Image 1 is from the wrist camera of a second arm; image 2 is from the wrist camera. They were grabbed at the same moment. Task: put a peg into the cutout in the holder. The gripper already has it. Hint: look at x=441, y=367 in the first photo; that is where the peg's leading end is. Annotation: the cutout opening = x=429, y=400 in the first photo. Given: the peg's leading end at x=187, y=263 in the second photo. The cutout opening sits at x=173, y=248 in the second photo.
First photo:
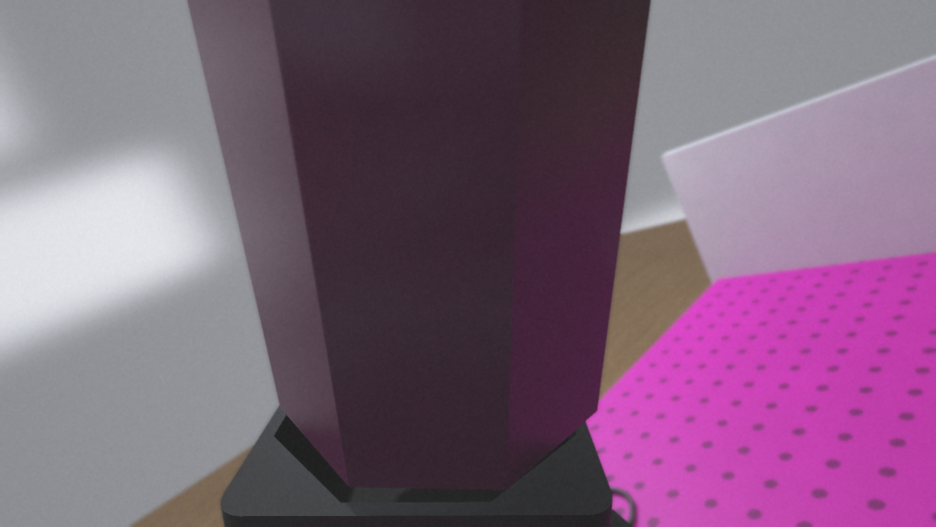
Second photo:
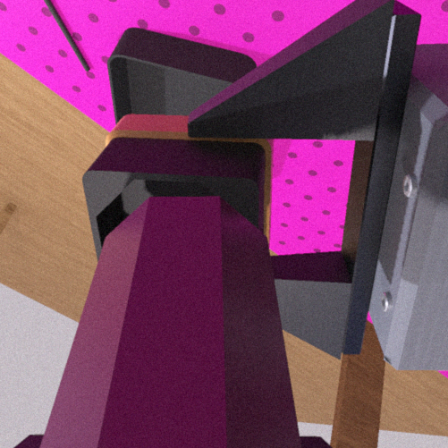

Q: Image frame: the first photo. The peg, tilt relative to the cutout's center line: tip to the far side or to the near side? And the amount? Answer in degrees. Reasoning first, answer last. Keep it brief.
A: If it were straight, the peg would be seen about 61° from end-on
It's seen about 52° from end-on
Its tail end leans 61 - 52 = 9° to the near side, so its tip points to the far side
Answer: far side, 9°
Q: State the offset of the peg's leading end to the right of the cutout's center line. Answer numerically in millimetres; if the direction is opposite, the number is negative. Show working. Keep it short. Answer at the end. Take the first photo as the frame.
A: Tip at x=441, y=367, cutout at x=429, y=400
Gap along the axis ≈ 8.0 mm
Pushed straight in, it lands at x=443, y=422
Its miss has a component of 13.2 px right
Scale that way ≈ 7.5 px/mm
Offset = 13.2 / 7.5 = 1.8 mm
Answer: 1.8
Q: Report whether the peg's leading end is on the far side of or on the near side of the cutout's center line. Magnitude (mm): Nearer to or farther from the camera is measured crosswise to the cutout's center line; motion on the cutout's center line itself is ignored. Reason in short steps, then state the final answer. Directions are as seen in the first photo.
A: The first photo: tip at x=441, y=367, cutout at x=429, y=400
The second photo: tip at x=187, y=263, cutout at x=173, y=248
Let g be the gap along the axis, d the offset away from the first photo's camera, and s the offset to the right in the first photo
s ≈ 1.8 mm
In the first photo it looks 3.9 mm out along the axis: 0.84 g + 0.54 d - 0.01 s = 3.9
In the second photo it looks 4.1 mm across the axis (right is positive): -0.9 d - 0.43 s = 4.1
Solving: g = 8.1 mm, d = -5.4 mm
Answer: near side, 5.4 mm
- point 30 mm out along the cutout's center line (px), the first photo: x=421, y=183
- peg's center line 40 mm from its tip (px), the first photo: x=426, y=7
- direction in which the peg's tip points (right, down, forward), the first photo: [0.01, 0.90, 0.44]
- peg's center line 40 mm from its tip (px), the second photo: x=176, y=423
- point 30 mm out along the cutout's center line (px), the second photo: x=138, y=341
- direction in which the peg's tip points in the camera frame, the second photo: [0.01, -0.52, 0.85]
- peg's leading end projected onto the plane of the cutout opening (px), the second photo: x=194, y=242
